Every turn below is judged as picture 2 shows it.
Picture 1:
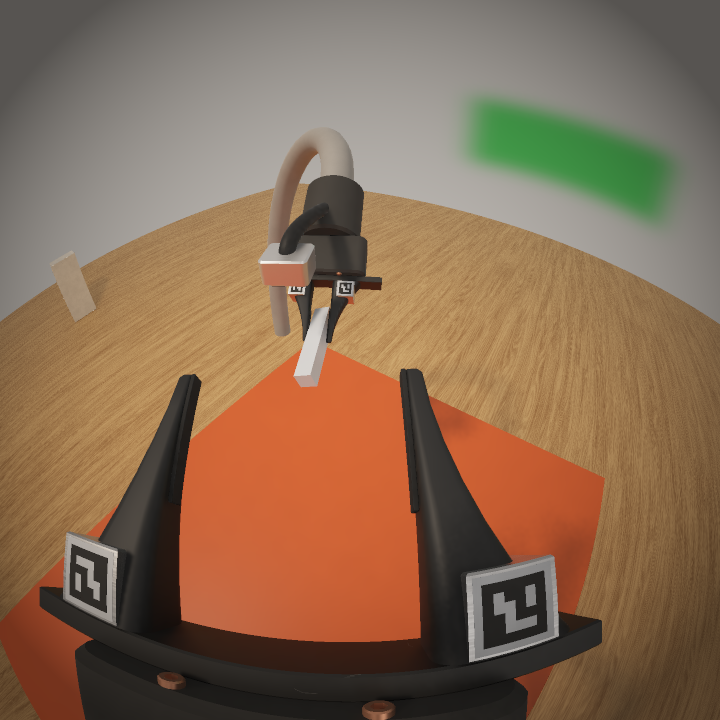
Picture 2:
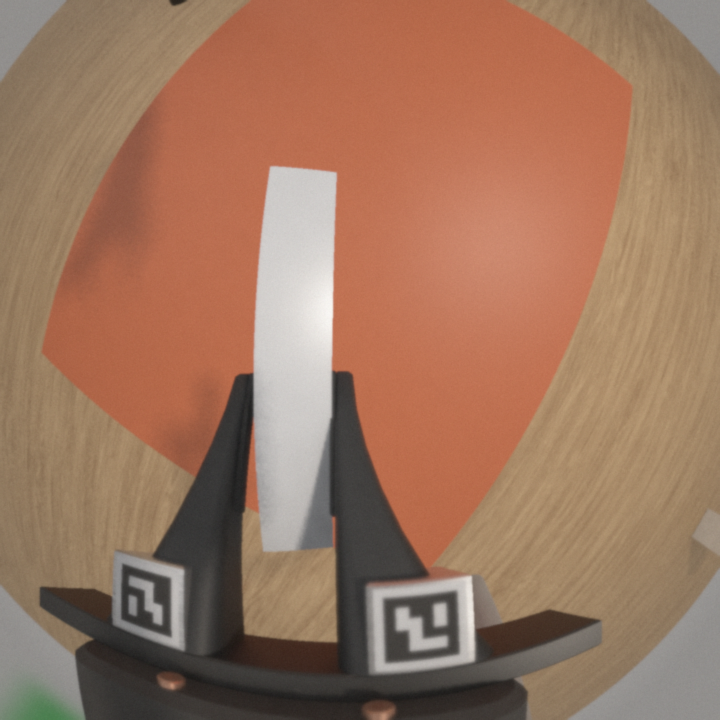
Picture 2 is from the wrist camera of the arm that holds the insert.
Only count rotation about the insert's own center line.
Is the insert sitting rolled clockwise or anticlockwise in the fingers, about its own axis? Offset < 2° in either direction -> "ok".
clockwise
